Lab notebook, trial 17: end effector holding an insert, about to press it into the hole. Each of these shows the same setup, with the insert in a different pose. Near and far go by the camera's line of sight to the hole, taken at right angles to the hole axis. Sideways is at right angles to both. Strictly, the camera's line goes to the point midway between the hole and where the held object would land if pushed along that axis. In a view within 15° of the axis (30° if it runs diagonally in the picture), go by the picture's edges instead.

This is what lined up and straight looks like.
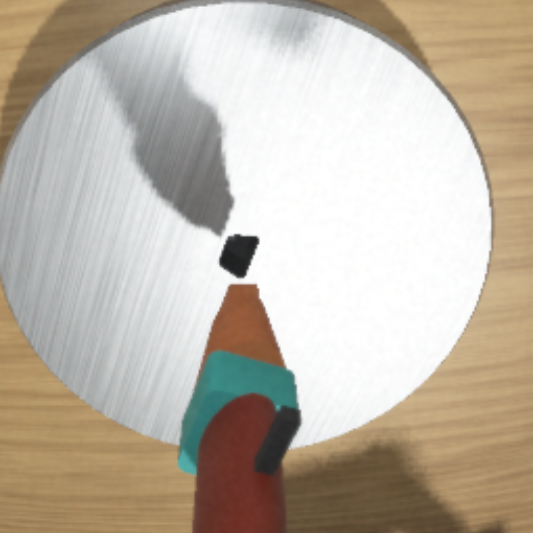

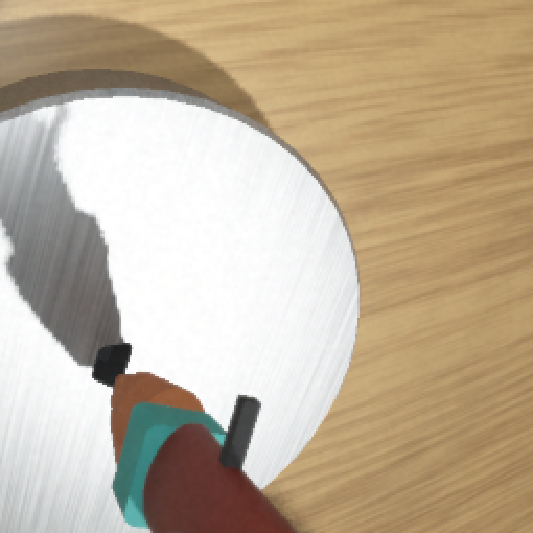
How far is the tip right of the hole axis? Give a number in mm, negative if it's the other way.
0.5

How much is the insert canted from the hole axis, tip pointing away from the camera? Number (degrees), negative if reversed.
16.0

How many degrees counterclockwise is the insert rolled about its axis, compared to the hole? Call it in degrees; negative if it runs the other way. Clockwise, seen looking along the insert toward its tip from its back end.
-2.6

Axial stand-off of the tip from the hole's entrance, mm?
5.5 mm

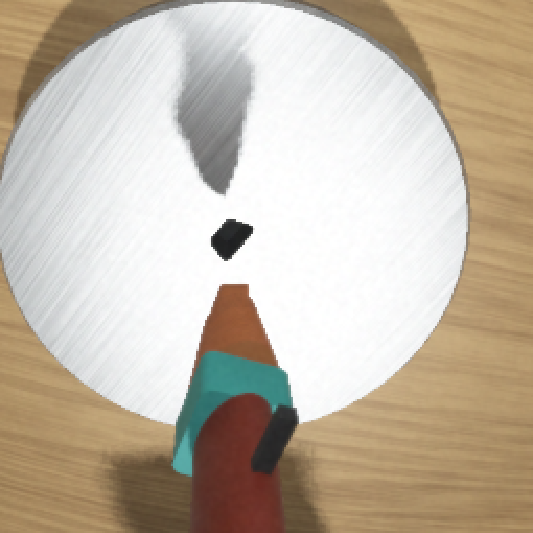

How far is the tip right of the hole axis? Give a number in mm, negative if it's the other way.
0.0

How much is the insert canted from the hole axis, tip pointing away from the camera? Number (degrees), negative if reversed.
0.2

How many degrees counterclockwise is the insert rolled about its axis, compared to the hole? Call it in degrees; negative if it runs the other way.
18.3

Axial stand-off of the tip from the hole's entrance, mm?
29.0 mm

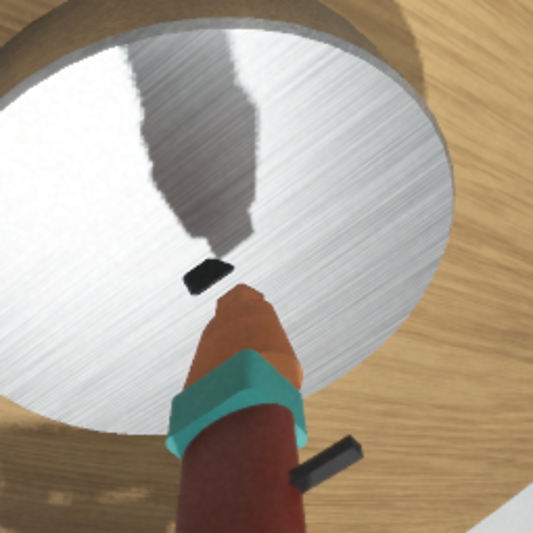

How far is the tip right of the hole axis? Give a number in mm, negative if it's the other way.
4.6

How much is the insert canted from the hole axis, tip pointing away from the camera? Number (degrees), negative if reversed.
19.4

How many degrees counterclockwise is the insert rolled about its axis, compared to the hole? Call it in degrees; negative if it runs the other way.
3.1

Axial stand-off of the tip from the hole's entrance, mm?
10.6 mm

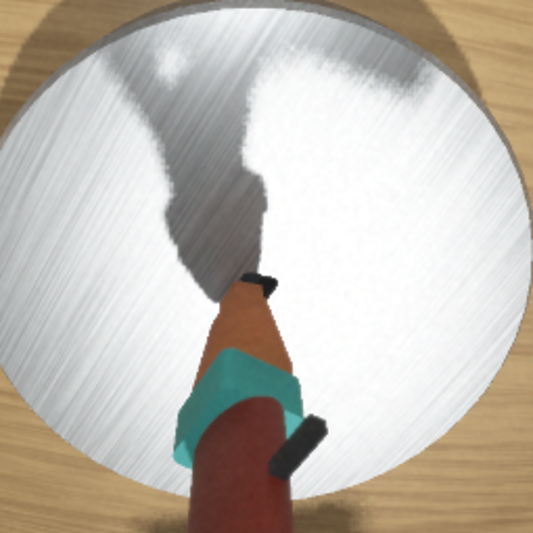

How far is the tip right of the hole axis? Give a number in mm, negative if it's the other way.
-2.3

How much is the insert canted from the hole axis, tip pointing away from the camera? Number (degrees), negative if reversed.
0.0

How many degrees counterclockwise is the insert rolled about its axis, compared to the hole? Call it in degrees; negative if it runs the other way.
2.3

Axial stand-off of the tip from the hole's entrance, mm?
0.7 mm

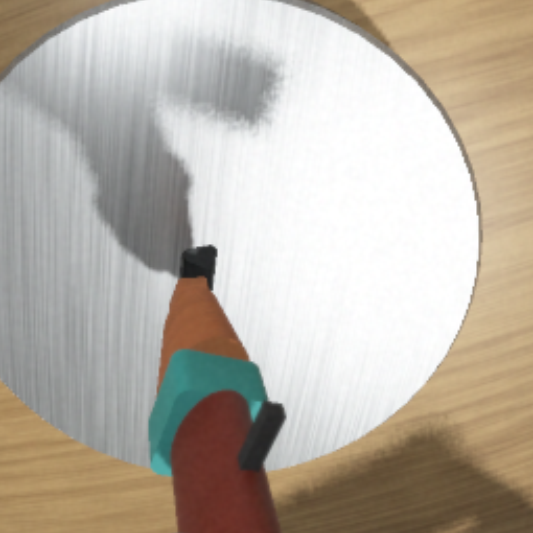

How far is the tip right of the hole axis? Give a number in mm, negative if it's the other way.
-1.5

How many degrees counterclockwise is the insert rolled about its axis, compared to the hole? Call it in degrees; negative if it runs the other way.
-12.3

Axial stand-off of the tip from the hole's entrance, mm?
9.3 mm

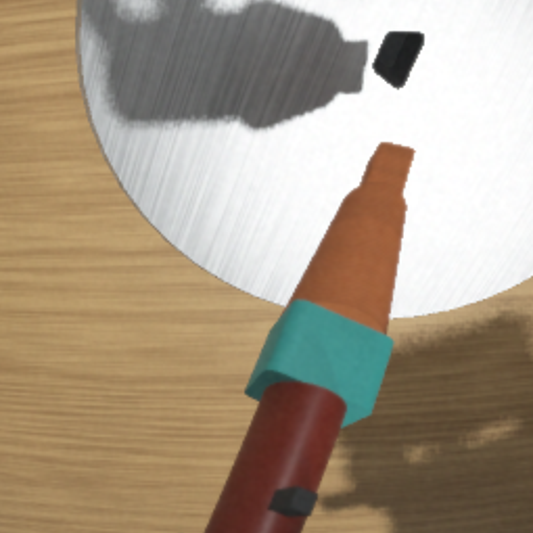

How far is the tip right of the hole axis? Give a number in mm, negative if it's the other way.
-7.4

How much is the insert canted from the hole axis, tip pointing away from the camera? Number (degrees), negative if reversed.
-15.0

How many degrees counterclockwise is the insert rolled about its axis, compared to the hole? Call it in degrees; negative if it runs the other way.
1.9

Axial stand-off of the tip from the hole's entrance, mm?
18.7 mm

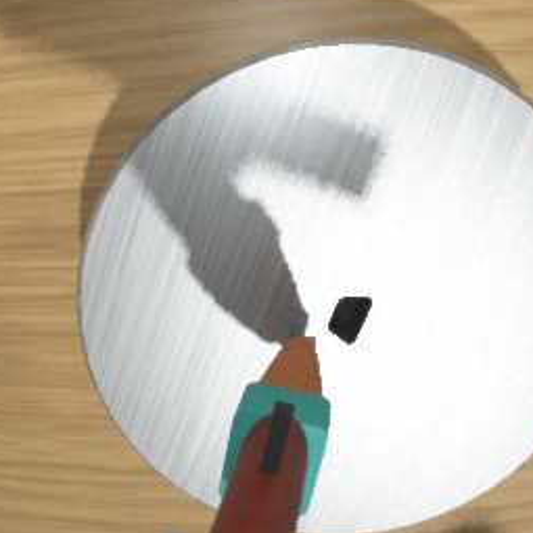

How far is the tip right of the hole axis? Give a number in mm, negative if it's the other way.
-10.9

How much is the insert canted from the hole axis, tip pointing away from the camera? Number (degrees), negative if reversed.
4.2

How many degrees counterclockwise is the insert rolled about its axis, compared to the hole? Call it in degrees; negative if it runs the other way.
10.0

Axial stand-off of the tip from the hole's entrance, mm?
4.9 mm
